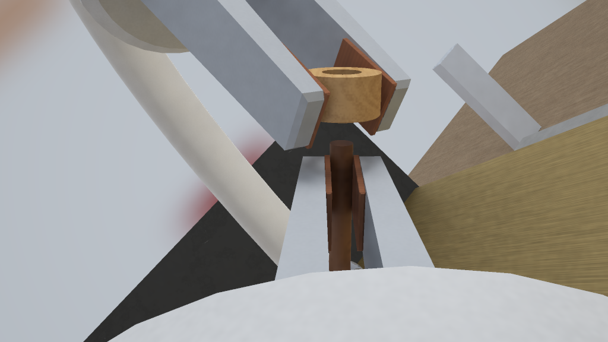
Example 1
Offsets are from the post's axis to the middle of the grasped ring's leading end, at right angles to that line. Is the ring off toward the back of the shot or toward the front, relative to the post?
Toward the front

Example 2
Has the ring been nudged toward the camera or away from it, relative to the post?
Toward it
